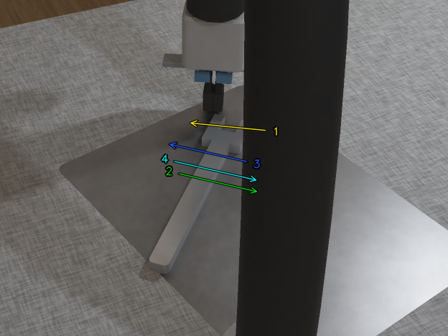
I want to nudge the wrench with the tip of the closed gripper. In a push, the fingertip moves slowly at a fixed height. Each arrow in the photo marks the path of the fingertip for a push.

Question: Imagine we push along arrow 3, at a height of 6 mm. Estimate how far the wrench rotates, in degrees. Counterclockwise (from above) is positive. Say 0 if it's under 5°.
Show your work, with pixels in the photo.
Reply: The push goes from (246, 161) to (170, 144).
In the photo, it goes mostly left.
The center of mass is at (202, 181).
The push's line passes above the center of mass.
Pushing left, above the center of mass, turns it counterclockwise.
Answer: 32
